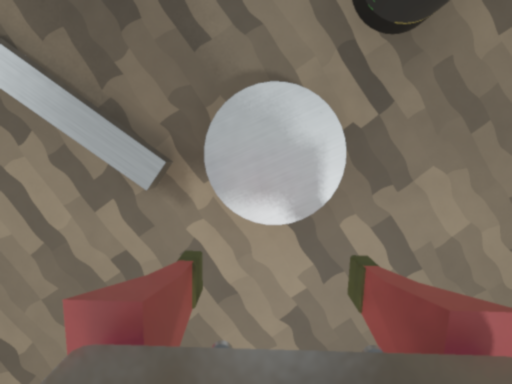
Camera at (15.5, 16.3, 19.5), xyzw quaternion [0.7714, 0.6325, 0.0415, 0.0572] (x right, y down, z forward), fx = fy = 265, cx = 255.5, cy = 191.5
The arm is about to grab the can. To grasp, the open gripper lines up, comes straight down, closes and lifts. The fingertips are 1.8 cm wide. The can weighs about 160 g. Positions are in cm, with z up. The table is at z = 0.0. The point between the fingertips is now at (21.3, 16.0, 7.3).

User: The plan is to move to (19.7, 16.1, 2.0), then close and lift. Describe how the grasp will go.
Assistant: It slips out as the fingers close.

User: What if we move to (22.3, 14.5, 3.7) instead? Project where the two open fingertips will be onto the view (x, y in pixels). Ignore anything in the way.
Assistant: (195, 265) and (308, 268)

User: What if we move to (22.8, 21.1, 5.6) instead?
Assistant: (305, 266) and (434, 269)
